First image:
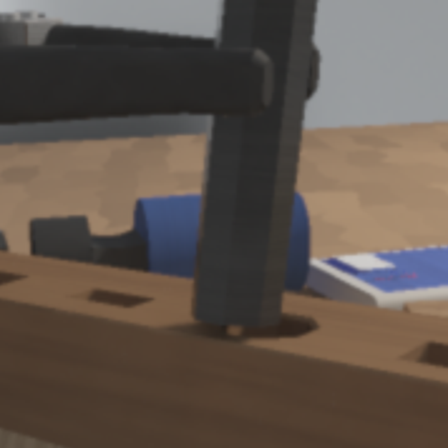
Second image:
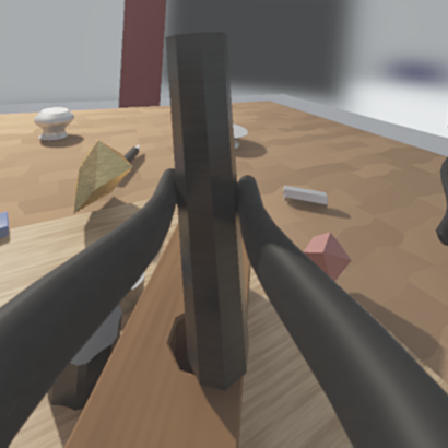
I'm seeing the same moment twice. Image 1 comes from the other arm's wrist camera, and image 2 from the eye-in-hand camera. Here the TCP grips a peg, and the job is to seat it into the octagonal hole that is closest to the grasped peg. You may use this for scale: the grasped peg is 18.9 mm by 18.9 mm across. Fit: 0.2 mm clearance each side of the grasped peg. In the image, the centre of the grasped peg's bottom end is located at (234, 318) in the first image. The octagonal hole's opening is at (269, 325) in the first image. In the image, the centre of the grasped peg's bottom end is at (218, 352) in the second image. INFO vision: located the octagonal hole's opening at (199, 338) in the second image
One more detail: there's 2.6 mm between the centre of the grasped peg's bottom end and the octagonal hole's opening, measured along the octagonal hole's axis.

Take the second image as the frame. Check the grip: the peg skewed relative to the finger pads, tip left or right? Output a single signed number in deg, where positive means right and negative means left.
+8
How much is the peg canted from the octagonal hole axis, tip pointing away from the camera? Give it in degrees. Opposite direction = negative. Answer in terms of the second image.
-1
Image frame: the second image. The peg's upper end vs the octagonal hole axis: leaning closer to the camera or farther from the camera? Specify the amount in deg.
Farther, 1°
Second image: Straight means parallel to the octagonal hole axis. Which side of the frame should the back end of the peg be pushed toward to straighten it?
Right
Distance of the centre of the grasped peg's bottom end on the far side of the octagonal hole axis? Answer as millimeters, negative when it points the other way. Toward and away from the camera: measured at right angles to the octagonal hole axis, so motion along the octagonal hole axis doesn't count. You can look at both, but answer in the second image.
-5
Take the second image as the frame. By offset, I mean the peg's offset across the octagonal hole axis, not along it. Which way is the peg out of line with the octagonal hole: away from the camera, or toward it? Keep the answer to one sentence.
It is out of line toward the camera.
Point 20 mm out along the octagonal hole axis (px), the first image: (272, 236)
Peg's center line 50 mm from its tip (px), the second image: (208, 199)
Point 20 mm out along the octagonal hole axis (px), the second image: (203, 283)
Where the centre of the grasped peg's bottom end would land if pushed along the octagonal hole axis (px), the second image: (218, 359)
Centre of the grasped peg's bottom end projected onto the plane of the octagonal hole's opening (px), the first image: (234, 330)
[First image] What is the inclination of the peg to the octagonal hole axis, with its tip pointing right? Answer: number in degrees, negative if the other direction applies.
-5
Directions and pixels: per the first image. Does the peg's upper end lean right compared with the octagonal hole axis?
Yes
